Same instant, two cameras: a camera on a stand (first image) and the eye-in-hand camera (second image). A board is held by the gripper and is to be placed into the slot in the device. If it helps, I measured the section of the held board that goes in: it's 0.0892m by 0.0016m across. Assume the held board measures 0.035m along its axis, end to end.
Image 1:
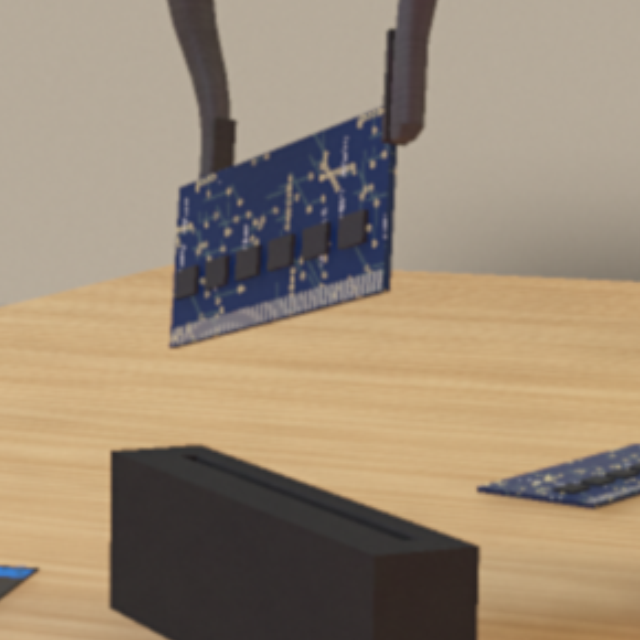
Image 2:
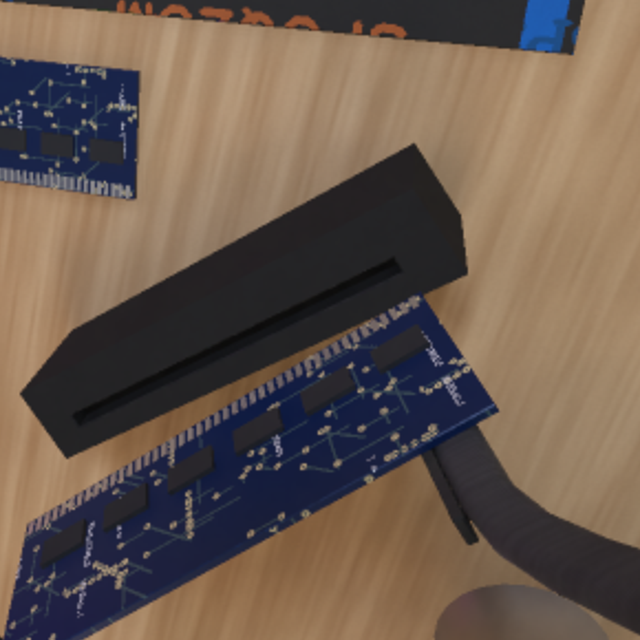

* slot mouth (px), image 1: (291, 493)
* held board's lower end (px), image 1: (270, 322)
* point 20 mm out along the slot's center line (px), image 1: (293, 391)
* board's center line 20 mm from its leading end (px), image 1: (276, 222)
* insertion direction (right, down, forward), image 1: [0.00, 0.99, 0.14]
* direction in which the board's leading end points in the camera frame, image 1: [-0.07, 0.99, -0.15]
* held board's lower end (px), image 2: (215, 416)
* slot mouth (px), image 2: (220, 351)
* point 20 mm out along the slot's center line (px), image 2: (198, 399)
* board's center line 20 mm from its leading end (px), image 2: (223, 487)
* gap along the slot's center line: 32.4 mm
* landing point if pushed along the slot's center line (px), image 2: (248, 334)
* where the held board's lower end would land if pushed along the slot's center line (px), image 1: (268, 486)
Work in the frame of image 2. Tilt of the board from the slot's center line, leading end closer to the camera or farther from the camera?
farther
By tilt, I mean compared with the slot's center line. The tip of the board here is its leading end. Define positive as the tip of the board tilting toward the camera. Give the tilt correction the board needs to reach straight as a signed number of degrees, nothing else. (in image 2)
6
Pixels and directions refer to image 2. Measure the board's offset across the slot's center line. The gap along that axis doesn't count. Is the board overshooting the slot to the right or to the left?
right
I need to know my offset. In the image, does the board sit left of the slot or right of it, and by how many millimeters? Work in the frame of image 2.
Right of it, 4.4 mm
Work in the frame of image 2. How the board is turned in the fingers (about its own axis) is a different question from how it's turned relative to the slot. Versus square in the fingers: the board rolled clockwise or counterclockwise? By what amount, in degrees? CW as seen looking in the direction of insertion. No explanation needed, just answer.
3 degrees counterclockwise
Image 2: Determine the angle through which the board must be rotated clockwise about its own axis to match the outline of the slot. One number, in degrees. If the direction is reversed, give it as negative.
-1
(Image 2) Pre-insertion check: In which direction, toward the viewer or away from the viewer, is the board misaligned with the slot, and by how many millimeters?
Toward the viewer, 7.2 mm
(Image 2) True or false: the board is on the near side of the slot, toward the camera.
True
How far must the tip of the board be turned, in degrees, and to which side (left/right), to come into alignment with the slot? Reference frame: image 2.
16 degrees, right
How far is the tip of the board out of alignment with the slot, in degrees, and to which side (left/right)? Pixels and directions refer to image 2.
16 degrees, left
